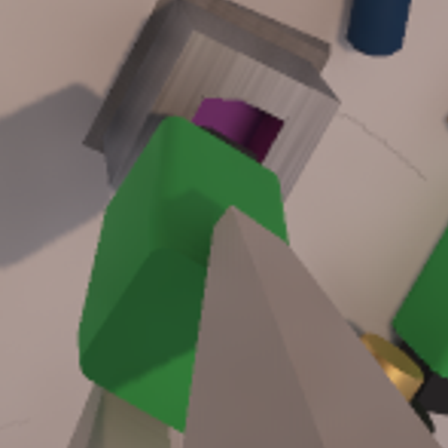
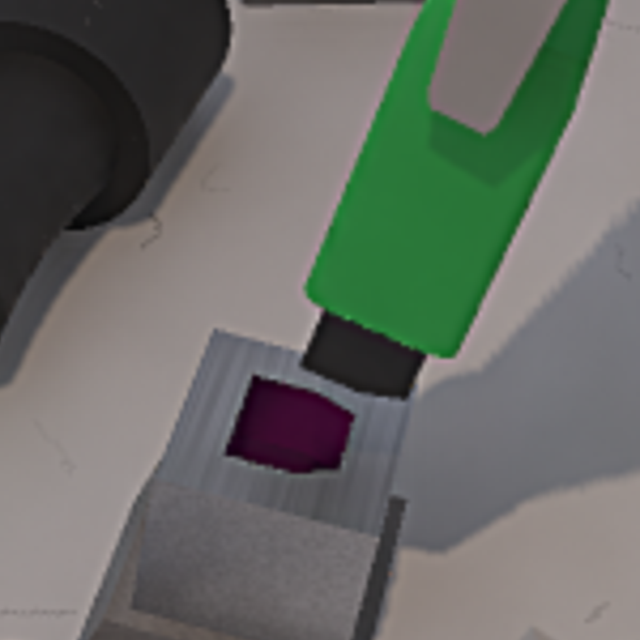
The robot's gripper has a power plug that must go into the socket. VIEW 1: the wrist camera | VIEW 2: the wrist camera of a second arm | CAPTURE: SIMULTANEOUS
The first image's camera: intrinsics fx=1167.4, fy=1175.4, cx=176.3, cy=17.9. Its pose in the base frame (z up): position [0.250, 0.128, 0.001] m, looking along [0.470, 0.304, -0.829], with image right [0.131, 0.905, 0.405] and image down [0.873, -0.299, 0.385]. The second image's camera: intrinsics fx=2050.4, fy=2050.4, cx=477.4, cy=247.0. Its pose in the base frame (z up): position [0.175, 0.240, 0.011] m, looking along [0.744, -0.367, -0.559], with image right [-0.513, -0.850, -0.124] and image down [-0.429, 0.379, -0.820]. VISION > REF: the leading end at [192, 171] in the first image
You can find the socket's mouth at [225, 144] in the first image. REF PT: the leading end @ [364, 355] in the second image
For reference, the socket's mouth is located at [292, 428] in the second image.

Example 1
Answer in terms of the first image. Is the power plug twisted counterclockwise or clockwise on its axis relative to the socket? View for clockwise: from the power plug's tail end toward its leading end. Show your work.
Across its leading end, its midline runs from [155, 149] to [230, 194]
Matched to the socket, that would run from [154, 151] to [231, 191]
So it's rolled about 4° clockwise
=> Clockwise
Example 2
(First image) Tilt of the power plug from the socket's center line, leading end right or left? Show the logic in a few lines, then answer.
Leading end at [192, 171]
30 mm back along its center line: [189, 266]
If it were straight, that would be at [225, 272]
The difference has a component of 31.9 px left
At about 8.85 px/mm, that's 31.9 / 8.85 = 3.6 mm
Its tail end leans asin(3.6 / 30) = 7° that way, so its leading end points right
=> Right
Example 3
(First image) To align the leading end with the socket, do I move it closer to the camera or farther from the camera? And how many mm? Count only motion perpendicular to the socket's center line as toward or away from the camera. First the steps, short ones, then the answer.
The first image: leading end at [192, 171], socket at [225, 144]
The second image: leading end at [364, 355], socket at [292, 428]
Let g be the gap along the axis, d the offset away from the first image's camera, and s the offset to the right in the first image
s ≈ -5.7 mm
In the first image it looks 1.6 mm out along the axis: 0.38 g + 0.92 d + 0.04 s = 1.6
In the second image it looks 9.6 mm out along the axis: 0.74 g + 0.48 d - 0.47 s = 9.6
Solving: g = 11.0 mm, d = -2.6 mm
=> 2.6 mm farther
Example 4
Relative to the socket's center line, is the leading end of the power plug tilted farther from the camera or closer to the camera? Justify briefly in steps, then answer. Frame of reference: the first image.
Leading end at [192, 171]
30 mm back along its center line: [189, 266]
If it were straight, that would be at [225, 272]
The difference has a component of 17.5 px closer to the camera
At about 8.03 px/mm, that's 17.5 / 8.03 = 2.2 mm
Its tail end leans asin(2.2 / 30) = 4° that way, so its leading end points farther from the camera
=> Farther
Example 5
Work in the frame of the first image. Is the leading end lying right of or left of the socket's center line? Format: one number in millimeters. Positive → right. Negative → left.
-5.7
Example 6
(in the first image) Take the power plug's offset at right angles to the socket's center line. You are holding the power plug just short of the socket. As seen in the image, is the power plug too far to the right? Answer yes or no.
No
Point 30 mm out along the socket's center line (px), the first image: [262, 232]
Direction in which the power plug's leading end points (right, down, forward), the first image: [0.03, -0.23, 0.97]
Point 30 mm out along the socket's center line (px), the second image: [341, 219]
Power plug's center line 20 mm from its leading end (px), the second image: [426, 216]
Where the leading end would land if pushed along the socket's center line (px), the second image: [346, 427]
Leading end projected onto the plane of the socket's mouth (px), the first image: [183, 143]
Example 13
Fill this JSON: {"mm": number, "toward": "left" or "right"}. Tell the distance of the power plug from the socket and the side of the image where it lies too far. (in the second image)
{"mm": 5.8, "toward": "right"}
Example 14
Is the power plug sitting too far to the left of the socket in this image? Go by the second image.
No
